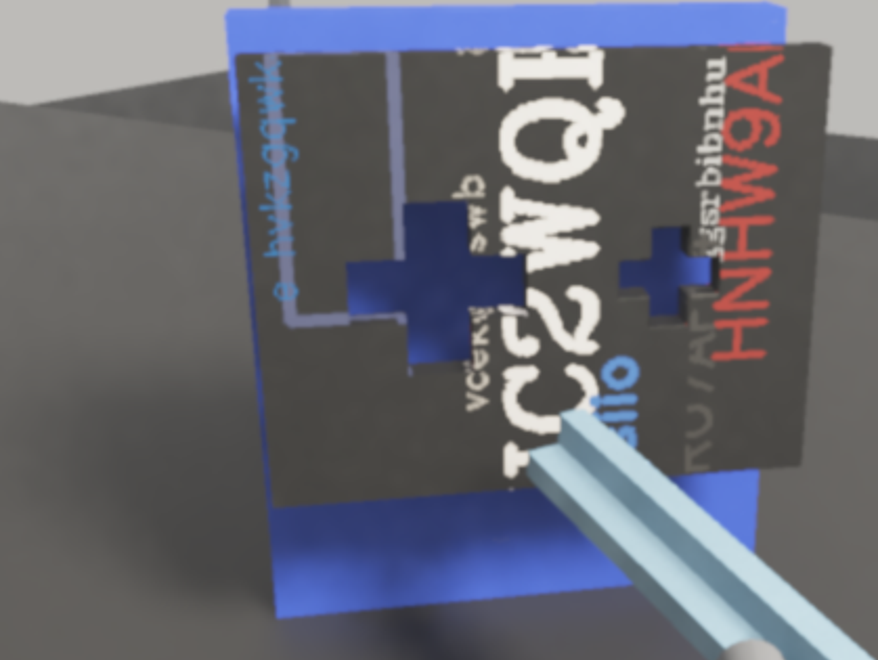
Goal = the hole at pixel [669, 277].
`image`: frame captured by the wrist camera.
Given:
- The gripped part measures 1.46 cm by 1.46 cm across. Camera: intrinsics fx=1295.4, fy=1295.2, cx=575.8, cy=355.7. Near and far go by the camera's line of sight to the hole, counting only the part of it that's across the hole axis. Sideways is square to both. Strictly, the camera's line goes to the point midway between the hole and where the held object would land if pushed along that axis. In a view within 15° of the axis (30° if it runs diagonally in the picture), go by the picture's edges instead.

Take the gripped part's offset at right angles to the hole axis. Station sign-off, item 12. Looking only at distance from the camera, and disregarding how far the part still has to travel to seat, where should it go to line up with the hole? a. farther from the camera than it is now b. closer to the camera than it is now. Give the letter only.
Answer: b
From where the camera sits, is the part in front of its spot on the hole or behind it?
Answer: behind
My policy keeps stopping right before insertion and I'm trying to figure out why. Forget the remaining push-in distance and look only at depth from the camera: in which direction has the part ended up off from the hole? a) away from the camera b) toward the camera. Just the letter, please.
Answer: a
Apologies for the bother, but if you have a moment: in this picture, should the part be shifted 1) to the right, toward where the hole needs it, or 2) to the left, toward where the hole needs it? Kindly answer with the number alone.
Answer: 1
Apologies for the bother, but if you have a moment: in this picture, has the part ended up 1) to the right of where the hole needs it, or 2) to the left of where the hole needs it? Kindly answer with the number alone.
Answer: 2
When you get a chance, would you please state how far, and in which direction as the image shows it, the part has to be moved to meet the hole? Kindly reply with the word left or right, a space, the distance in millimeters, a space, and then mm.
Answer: right 27.8 mm
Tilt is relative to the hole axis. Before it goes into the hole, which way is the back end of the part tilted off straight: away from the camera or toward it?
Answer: The back end is tilted 16.7° away from the camera.
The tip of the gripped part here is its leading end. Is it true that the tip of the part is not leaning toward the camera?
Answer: No
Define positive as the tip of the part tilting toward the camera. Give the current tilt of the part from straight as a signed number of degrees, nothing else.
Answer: 16.7
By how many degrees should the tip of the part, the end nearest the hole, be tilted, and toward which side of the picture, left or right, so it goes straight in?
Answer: 13.4° to the right
